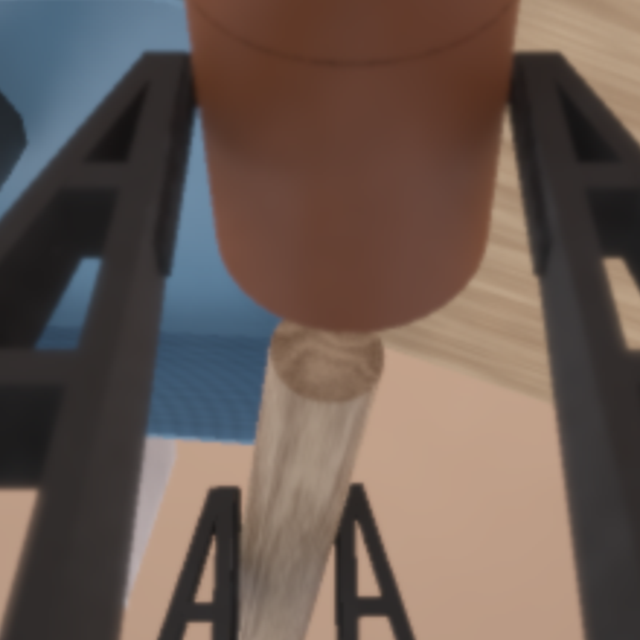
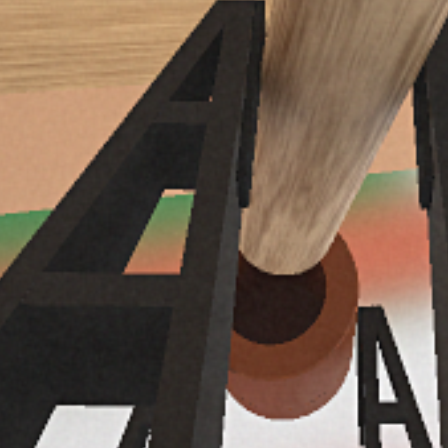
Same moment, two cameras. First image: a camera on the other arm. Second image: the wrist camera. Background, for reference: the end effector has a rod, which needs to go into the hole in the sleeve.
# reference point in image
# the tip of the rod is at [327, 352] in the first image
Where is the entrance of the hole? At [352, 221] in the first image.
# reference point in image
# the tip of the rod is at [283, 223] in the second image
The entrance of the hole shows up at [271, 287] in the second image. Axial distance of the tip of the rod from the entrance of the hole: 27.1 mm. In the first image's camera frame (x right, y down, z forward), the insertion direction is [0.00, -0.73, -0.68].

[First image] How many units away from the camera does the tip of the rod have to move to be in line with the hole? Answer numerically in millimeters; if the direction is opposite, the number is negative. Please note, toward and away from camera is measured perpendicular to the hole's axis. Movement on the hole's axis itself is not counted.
-2.4
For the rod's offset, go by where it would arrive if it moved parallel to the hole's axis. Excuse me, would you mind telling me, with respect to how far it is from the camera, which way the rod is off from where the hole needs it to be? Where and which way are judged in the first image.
Too far from the camera
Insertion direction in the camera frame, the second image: [-0.01, 0.49, 0.87]
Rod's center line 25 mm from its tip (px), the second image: [305, 160]
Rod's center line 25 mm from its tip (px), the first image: [304, 454]
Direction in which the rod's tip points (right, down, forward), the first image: [0.14, -0.73, -0.67]
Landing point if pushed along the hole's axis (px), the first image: [323, 205]
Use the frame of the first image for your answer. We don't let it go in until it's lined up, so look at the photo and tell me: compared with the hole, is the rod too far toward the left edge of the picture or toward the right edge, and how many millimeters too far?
Toward the left edge, 3.0 mm
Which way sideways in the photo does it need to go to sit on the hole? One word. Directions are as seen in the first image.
right
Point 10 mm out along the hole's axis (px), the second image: [268, 271]
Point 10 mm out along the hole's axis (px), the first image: [352, 280]
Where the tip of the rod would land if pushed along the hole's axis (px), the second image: [290, 273]
